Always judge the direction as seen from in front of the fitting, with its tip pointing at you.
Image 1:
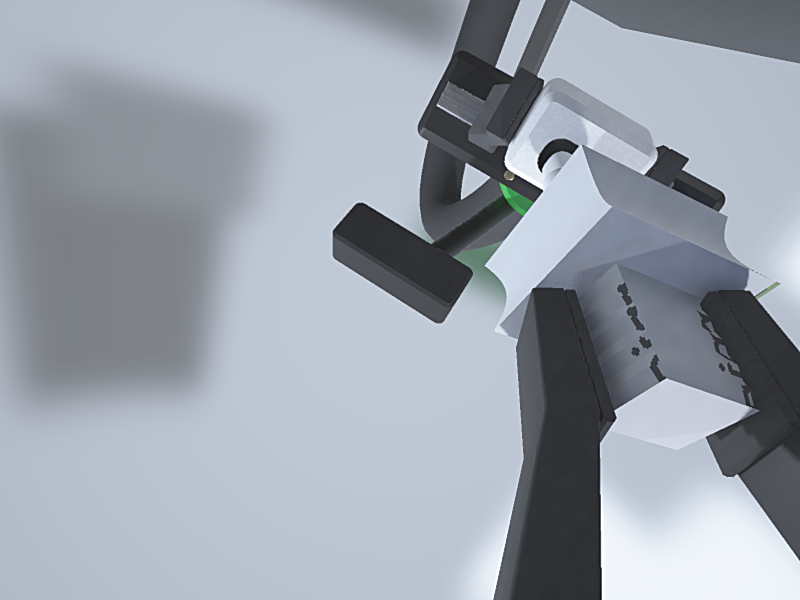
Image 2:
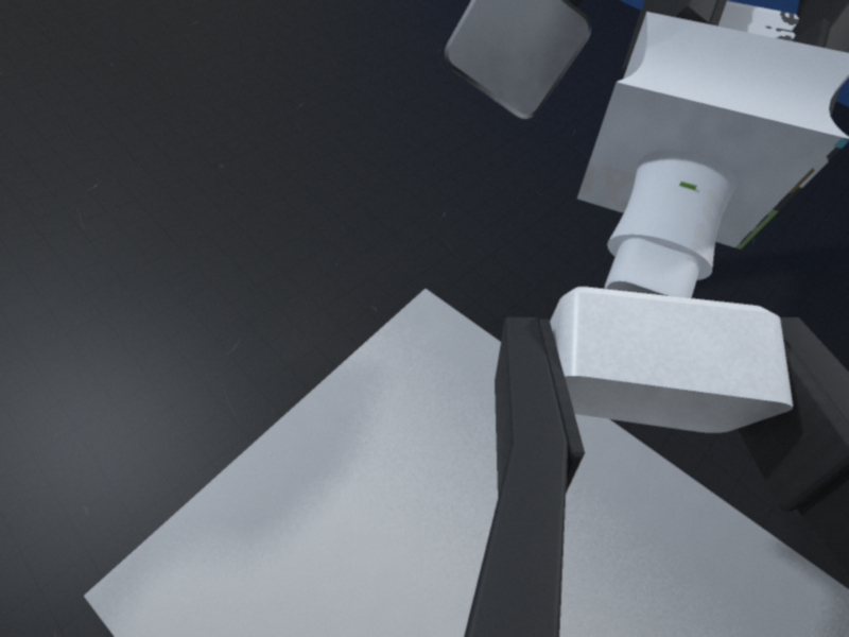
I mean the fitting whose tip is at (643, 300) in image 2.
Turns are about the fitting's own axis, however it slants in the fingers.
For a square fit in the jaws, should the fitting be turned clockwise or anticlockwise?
clockwise

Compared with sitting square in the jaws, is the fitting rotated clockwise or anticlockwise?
anticlockwise
